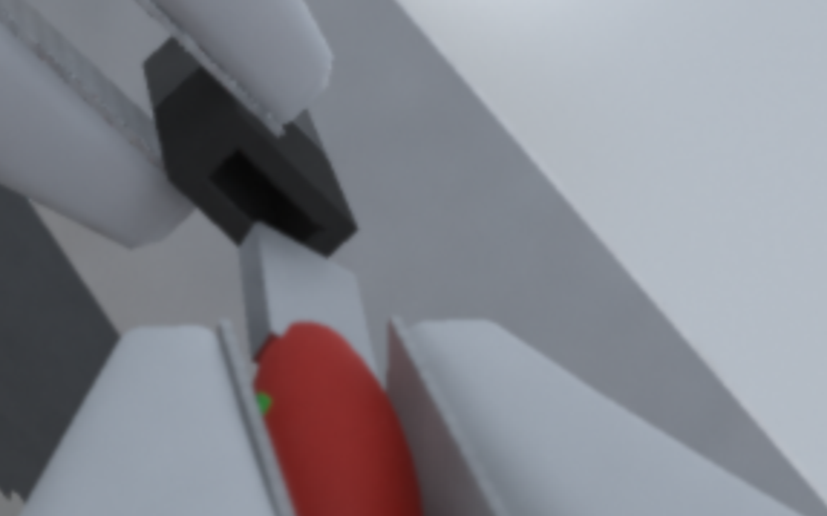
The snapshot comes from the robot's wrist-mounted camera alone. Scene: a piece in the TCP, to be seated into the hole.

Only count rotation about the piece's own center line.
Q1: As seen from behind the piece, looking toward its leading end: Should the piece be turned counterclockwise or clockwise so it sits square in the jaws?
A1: Counterclockwise

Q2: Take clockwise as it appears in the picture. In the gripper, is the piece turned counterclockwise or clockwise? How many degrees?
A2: 30 deg clockwise

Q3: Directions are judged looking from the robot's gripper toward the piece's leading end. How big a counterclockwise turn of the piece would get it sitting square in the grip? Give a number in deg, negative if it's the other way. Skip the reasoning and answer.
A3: +30

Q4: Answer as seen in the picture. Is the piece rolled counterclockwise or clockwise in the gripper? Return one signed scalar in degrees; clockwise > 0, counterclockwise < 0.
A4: +30
